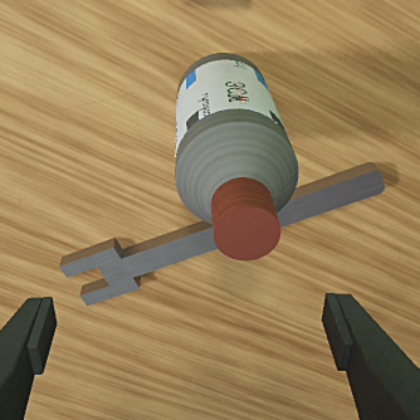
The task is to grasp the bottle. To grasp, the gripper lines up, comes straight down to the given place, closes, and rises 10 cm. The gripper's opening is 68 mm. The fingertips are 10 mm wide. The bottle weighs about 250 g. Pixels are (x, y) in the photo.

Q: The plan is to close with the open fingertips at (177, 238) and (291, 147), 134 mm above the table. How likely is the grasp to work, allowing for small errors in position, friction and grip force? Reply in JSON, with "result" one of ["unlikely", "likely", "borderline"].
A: {"result": "borderline"}
